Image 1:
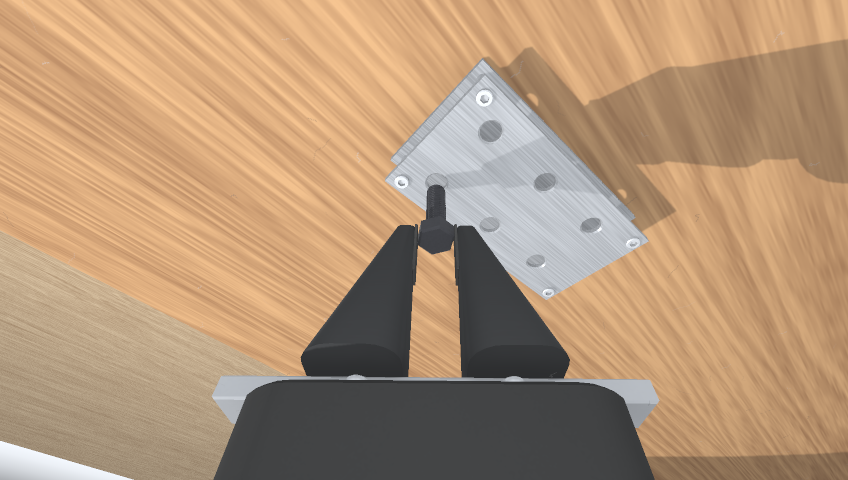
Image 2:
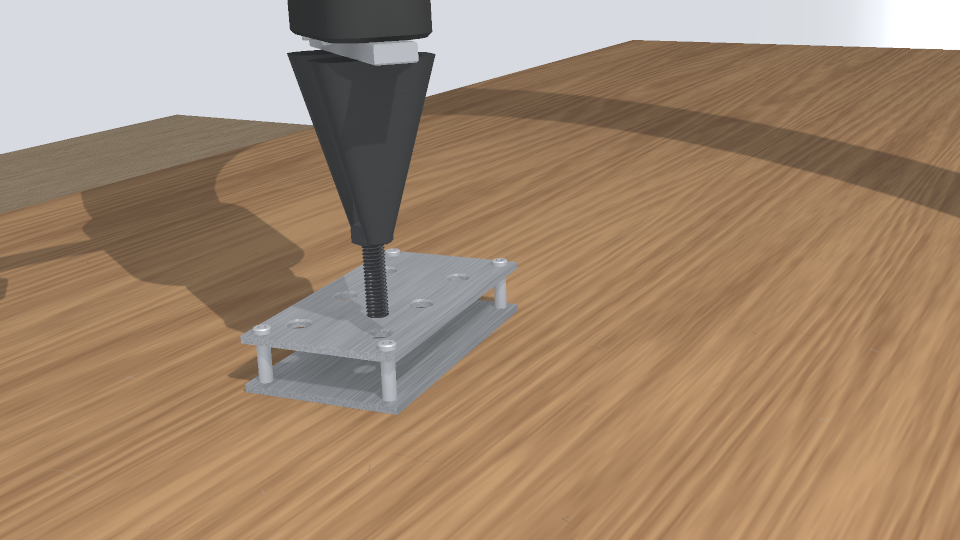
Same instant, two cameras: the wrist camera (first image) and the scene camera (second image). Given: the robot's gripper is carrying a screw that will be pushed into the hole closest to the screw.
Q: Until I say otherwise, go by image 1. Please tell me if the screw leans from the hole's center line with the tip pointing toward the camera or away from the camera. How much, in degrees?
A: 0 degrees
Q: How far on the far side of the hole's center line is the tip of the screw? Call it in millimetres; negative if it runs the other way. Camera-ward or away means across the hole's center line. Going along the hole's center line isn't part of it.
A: 0.0
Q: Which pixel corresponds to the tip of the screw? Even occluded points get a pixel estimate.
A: (436, 191)
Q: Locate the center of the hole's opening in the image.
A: (436, 183)
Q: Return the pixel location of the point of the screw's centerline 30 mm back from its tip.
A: (435, 237)
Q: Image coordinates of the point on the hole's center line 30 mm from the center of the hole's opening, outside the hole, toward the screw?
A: (433, 225)
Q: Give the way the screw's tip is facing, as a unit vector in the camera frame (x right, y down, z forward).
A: [0.01, -0.65, 0.76]
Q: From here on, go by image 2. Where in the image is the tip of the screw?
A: (377, 315)
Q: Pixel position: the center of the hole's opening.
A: (378, 333)
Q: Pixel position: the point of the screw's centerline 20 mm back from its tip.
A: (373, 259)
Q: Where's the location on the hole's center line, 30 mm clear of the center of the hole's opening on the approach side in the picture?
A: (374, 251)
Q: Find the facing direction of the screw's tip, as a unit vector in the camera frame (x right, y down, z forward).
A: [0.05, 0.97, 0.26]
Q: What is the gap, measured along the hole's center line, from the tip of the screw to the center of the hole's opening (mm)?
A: 6.7 mm
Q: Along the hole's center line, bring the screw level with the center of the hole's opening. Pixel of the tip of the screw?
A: (378, 333)
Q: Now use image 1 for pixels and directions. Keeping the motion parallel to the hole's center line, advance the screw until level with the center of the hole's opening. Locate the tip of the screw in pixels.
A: (436, 183)
